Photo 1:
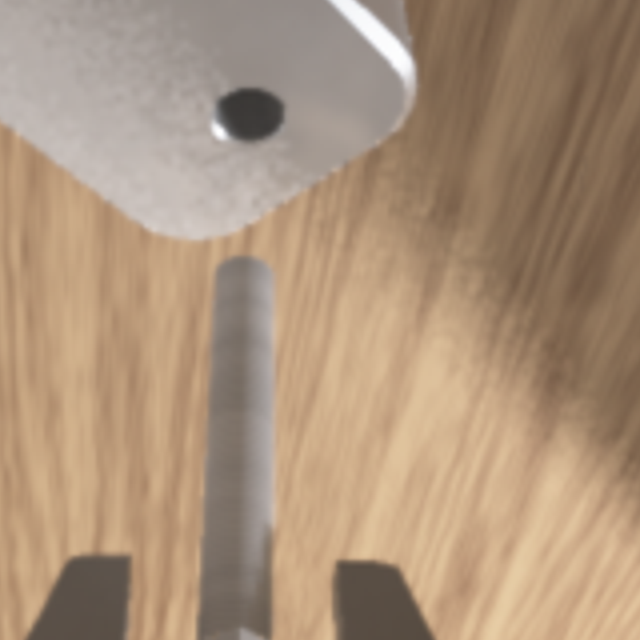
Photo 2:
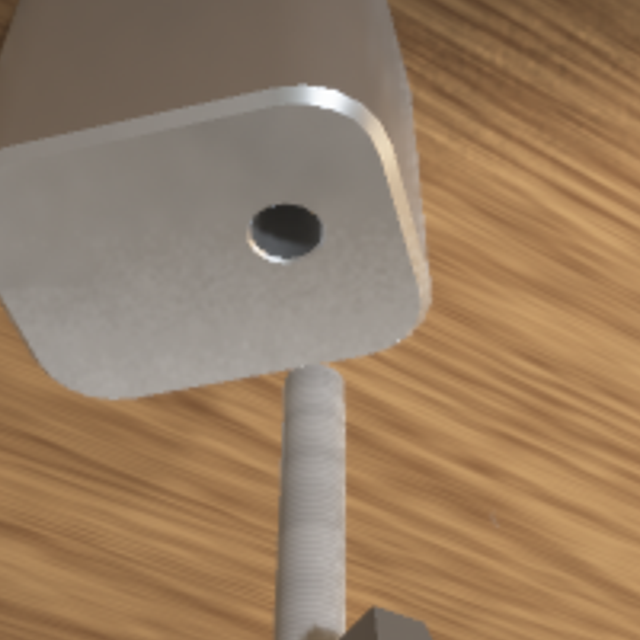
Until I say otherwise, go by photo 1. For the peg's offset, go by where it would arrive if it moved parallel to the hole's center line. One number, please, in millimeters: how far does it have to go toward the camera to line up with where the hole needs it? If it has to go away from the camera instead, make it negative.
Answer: +4 mm
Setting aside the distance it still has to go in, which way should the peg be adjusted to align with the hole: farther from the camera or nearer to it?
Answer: Nearer
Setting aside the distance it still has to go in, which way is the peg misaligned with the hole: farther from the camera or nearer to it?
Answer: Farther
